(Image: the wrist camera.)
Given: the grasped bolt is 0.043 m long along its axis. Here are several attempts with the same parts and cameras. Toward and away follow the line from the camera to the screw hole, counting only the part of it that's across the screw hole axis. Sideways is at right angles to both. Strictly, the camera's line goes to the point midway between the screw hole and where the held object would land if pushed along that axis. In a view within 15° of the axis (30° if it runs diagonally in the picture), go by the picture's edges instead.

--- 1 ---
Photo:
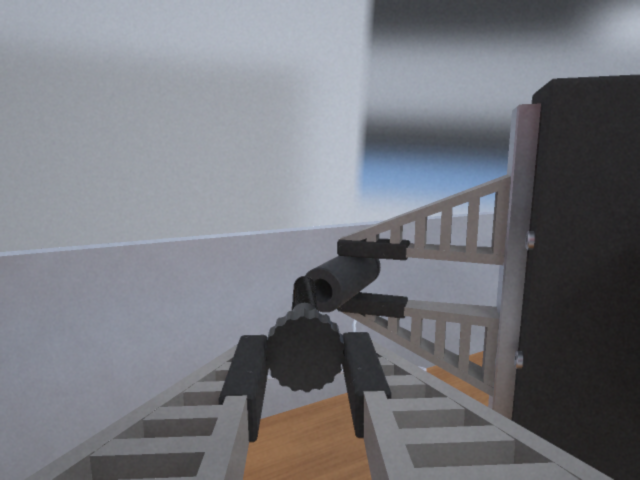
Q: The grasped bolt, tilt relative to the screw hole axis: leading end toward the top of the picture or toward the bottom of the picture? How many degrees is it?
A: 15 deg up

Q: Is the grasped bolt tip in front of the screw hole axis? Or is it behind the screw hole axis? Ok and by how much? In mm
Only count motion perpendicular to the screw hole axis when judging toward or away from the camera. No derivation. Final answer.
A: 2.2 mm in front

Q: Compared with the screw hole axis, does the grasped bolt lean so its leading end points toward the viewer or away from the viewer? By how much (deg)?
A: 26 deg away
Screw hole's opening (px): (321, 290)

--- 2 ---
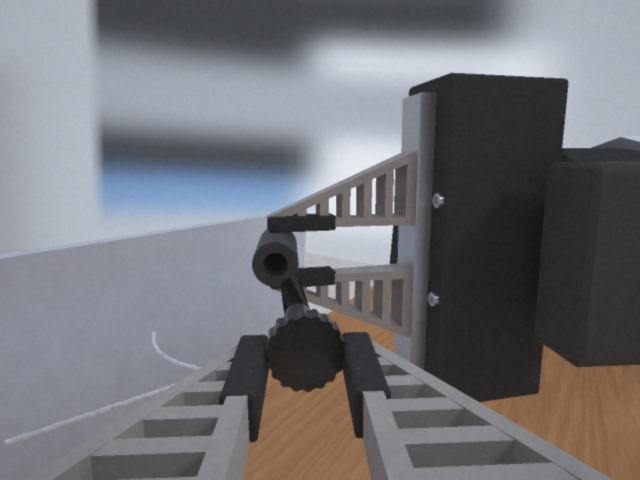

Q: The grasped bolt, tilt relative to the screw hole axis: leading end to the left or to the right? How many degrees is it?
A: 3 deg left

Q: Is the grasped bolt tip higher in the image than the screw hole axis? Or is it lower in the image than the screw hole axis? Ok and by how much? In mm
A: 3.8 mm lower

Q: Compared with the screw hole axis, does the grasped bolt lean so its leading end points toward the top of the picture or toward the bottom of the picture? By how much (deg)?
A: 0 deg
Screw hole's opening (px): (275, 264)

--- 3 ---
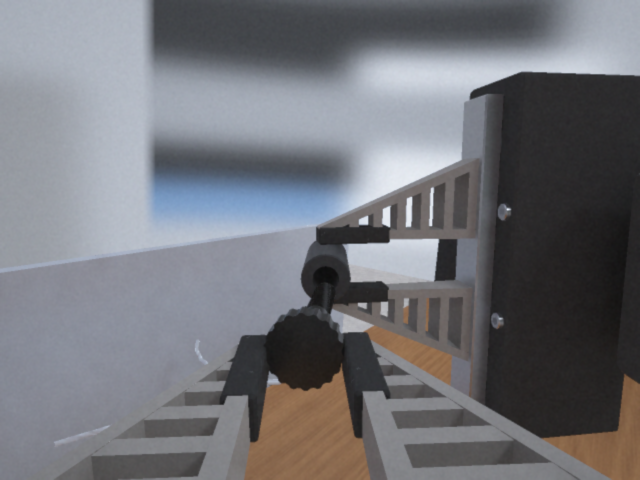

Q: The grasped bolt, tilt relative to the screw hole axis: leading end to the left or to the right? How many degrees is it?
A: 4 deg right

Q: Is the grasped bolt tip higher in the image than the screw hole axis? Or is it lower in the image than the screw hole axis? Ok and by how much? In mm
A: 3.7 mm lower

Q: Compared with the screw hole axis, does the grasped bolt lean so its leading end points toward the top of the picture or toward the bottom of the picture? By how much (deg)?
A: 2 deg down
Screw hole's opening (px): (325, 279)

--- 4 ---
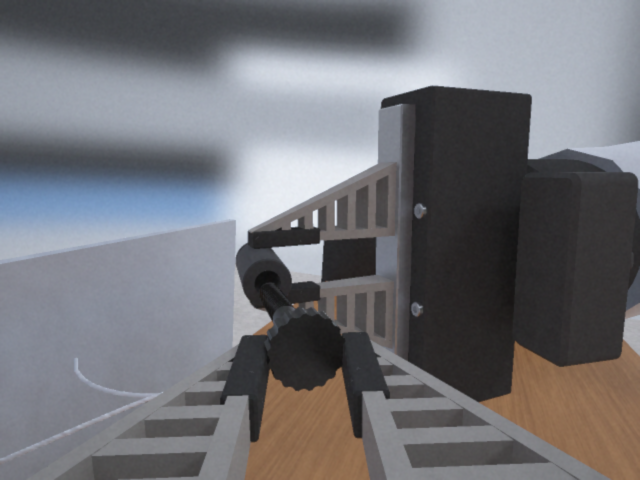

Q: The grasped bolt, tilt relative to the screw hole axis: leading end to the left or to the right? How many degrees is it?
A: 2 deg left

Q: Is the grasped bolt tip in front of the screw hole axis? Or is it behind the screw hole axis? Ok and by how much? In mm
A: 1.9 mm behind

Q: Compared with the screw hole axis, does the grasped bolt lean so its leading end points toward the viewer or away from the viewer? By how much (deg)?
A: 1 deg away
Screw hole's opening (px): (267, 283)

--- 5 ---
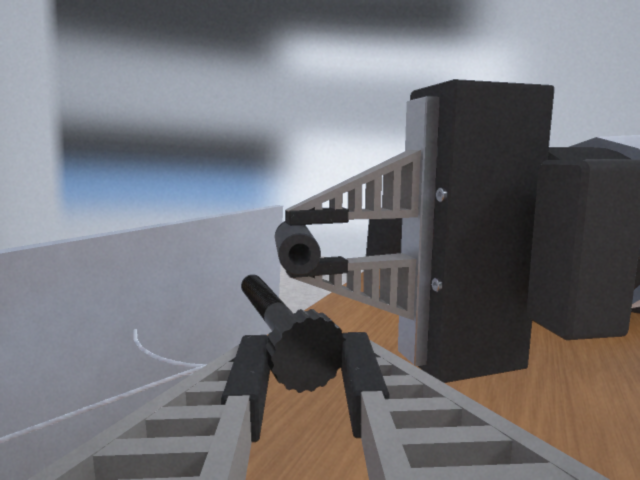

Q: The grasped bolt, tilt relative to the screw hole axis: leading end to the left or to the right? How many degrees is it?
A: 15 deg left

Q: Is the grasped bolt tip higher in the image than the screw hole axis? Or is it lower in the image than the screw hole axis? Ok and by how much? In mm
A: 2.6 mm lower

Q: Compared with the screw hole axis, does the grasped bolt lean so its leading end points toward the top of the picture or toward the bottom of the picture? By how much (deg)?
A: 1 deg up
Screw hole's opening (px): (299, 254)

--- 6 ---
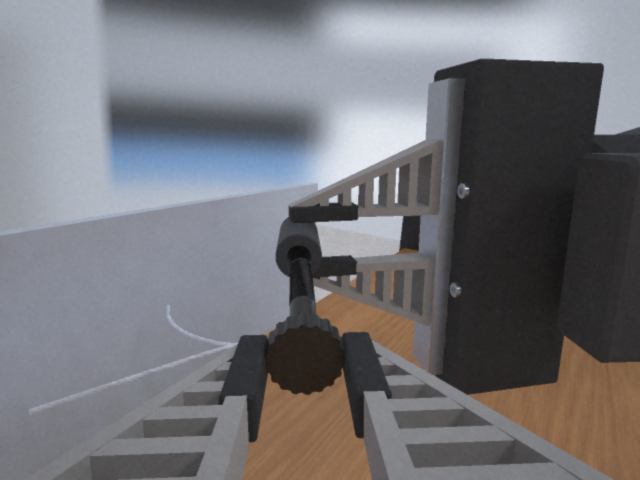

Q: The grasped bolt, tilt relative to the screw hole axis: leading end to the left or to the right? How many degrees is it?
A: 1 deg left

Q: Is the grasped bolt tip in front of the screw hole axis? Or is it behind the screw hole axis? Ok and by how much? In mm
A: 0.1 mm in front

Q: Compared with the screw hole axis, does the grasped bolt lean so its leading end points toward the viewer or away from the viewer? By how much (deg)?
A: 5 deg toward
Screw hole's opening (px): (298, 257)

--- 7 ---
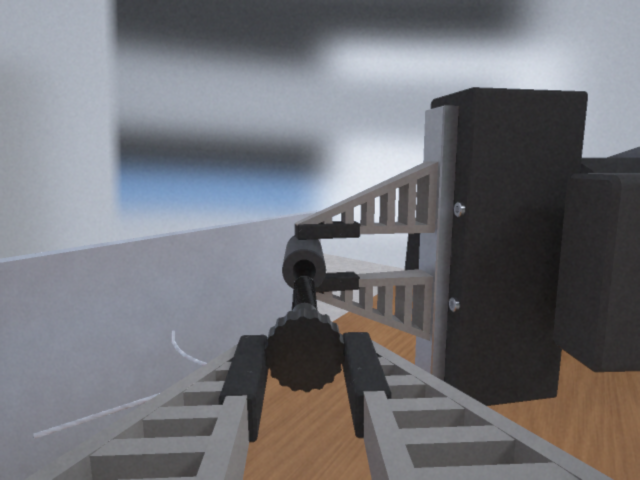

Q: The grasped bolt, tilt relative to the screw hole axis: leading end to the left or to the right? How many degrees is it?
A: 0 deg

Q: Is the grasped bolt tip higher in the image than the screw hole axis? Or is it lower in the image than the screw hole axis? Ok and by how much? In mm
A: 0.0 mm

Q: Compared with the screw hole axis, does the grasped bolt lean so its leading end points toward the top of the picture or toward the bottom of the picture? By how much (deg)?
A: 0 deg
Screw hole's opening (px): (304, 270)

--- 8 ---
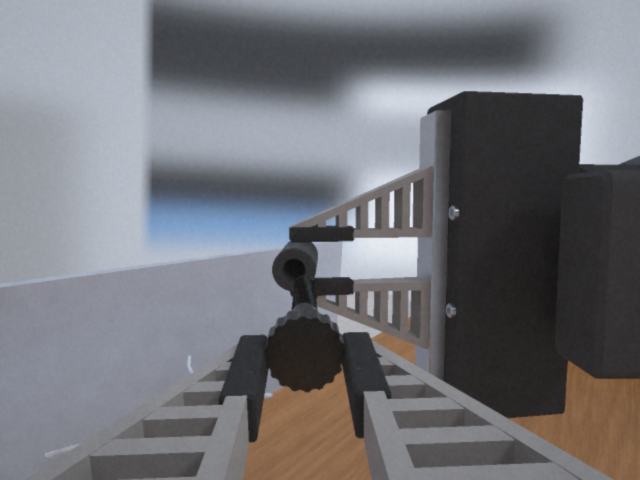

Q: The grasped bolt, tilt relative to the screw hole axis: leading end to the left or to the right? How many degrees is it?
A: 3 deg left

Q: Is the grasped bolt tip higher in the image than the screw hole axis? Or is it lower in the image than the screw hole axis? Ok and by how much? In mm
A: 1.4 mm lower

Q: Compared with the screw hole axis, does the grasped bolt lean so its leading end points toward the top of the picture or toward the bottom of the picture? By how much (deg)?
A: 4 deg up
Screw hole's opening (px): (293, 270)
